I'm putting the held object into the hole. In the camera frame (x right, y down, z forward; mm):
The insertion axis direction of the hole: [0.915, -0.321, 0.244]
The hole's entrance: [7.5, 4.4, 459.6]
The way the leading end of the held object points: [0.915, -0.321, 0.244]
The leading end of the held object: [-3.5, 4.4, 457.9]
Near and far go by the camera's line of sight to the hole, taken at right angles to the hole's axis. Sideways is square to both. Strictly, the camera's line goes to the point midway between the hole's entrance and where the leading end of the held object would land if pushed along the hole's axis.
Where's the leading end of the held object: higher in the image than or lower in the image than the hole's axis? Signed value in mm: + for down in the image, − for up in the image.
-3.6
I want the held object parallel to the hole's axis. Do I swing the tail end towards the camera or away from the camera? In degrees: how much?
0.0 degrees
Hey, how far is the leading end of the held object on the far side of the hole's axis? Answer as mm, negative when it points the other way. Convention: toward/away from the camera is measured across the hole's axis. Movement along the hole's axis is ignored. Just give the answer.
0.8
